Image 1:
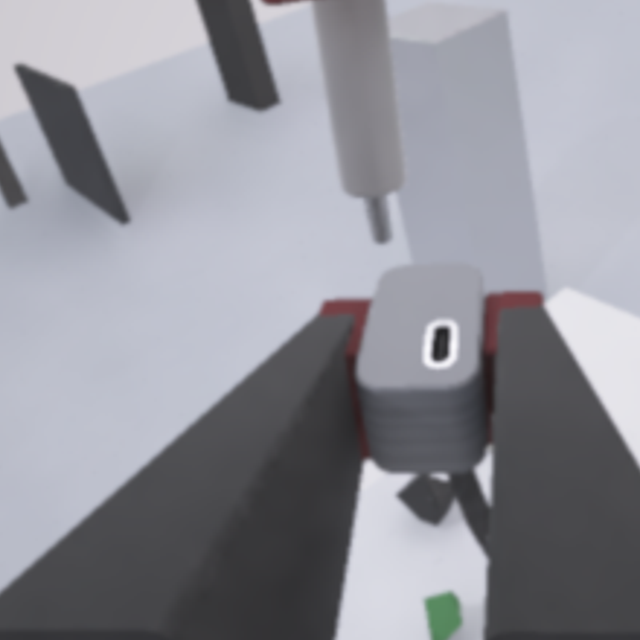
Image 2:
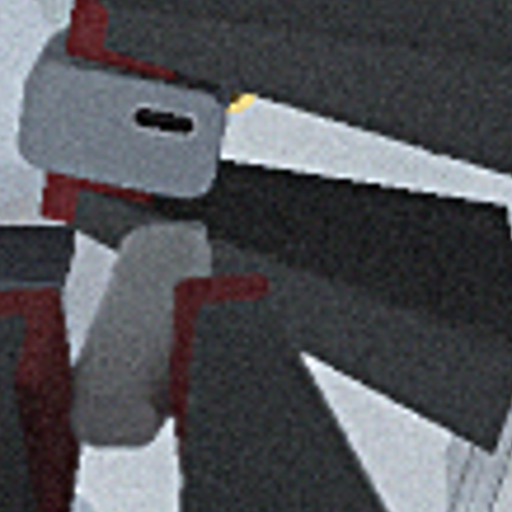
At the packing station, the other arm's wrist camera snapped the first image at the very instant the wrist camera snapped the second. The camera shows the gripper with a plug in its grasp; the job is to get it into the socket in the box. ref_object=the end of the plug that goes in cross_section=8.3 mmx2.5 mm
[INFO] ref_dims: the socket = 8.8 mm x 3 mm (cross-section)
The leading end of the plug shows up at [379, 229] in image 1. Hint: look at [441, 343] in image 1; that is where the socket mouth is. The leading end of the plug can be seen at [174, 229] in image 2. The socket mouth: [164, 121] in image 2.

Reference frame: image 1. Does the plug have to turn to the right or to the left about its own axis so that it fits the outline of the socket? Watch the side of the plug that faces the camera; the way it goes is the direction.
left

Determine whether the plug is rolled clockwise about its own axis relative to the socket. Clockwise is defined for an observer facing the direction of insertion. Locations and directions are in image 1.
no

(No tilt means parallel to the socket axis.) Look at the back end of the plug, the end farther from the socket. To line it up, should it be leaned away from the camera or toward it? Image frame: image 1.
Toward it

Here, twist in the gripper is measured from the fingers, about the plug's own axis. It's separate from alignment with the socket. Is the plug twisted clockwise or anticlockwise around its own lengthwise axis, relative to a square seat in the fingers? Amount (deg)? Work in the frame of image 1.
0 degrees

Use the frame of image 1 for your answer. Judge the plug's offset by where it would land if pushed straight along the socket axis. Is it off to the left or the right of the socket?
left

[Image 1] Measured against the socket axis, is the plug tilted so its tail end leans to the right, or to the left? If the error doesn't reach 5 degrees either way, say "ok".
ok

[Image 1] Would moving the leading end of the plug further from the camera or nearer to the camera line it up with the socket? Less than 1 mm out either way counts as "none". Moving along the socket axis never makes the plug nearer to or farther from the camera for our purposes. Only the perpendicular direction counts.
further

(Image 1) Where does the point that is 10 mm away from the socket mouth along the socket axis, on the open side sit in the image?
[433, 285]

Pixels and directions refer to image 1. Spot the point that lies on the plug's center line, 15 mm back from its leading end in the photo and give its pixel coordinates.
[363, 117]

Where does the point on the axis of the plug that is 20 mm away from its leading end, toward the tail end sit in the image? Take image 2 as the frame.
[150, 305]

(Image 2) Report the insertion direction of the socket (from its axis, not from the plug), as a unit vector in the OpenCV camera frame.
[0.12, -0.36, 0.92]

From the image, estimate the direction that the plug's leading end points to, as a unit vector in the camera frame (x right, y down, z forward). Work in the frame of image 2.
[0.18, -0.35, 0.92]

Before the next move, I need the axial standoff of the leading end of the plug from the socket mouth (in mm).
21.9

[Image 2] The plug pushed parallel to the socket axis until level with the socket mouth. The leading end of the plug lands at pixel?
[187, 160]

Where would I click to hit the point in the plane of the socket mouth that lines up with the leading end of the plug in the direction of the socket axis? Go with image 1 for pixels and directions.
[400, 365]
